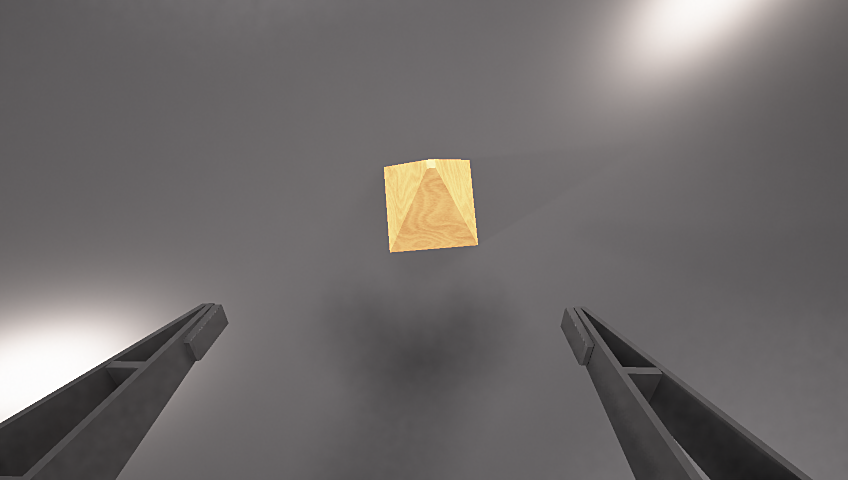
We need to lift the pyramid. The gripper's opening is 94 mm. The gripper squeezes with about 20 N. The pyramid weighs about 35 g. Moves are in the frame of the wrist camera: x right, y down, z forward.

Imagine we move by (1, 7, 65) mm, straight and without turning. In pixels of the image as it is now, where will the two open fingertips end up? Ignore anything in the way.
(308, 299) and (507, 300)

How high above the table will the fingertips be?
24 mm

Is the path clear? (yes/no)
yes
